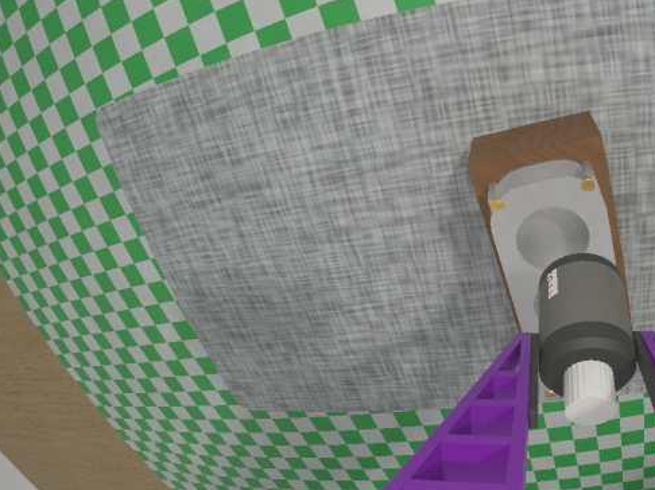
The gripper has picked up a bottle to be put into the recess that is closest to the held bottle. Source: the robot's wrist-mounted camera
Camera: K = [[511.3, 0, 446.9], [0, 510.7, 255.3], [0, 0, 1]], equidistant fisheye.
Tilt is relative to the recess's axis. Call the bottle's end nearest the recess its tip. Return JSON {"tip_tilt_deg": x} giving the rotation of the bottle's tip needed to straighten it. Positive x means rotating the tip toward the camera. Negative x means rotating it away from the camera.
{"tip_tilt_deg": -6}
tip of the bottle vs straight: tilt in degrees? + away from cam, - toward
-6°
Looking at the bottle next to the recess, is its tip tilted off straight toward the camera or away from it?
Its tip is tilted off toward the camera.
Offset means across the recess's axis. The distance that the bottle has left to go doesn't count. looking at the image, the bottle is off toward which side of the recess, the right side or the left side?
the right side
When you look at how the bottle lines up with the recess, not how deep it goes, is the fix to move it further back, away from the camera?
Yes
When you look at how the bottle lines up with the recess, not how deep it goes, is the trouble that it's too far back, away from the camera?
No
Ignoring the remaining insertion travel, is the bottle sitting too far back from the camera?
No.
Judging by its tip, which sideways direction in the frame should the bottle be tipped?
Left
